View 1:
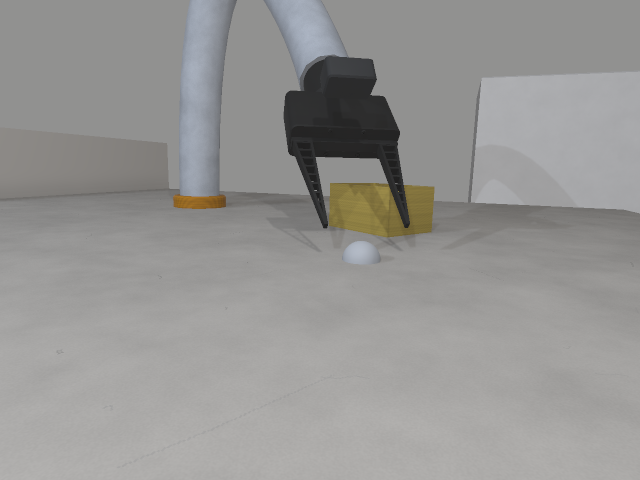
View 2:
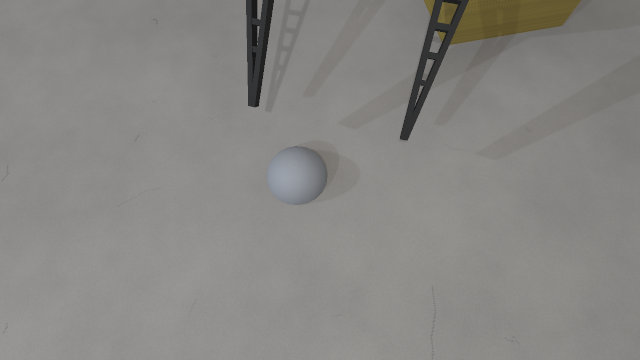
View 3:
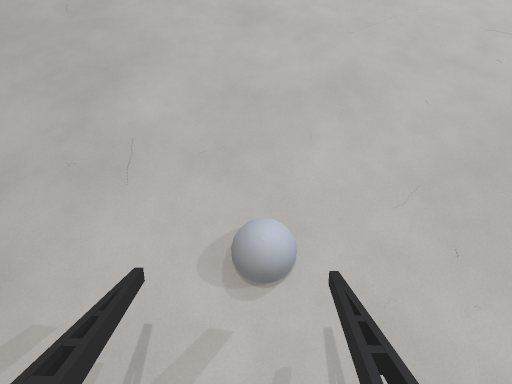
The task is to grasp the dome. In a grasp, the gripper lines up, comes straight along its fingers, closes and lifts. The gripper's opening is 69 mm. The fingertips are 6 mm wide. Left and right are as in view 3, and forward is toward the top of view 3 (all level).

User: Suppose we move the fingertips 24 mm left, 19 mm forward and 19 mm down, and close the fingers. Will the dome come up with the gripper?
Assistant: No

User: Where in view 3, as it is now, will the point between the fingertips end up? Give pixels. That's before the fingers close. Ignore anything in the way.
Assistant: [186, 247]
